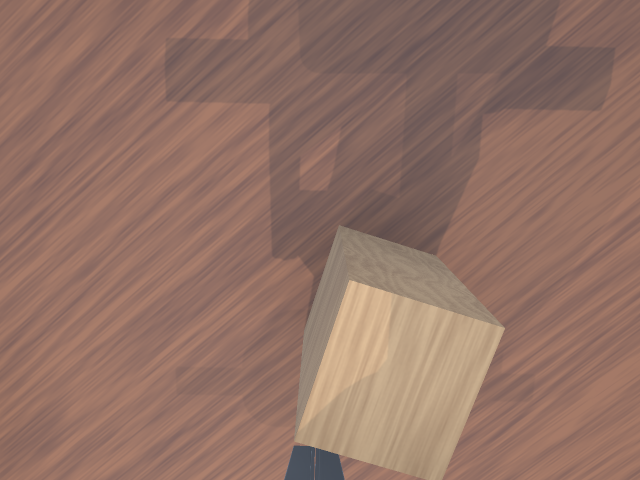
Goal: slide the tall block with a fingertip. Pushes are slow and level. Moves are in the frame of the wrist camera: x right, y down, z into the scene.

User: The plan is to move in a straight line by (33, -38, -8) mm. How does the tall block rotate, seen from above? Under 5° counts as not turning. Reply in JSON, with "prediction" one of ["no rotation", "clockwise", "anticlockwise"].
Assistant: {"prediction": "anticlockwise"}
